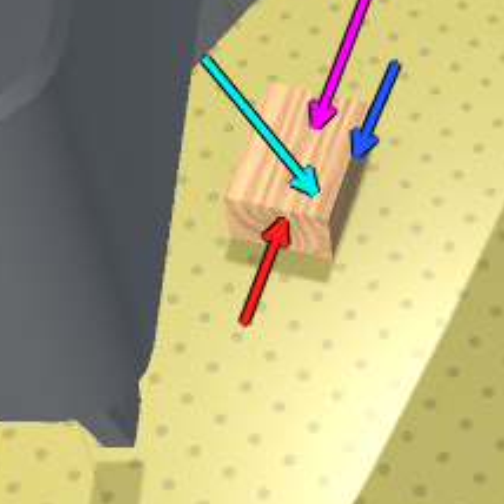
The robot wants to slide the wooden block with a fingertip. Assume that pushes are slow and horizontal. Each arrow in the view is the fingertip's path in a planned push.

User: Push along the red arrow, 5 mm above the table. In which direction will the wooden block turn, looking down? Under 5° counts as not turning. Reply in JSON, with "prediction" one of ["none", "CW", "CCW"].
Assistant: {"prediction": "none"}
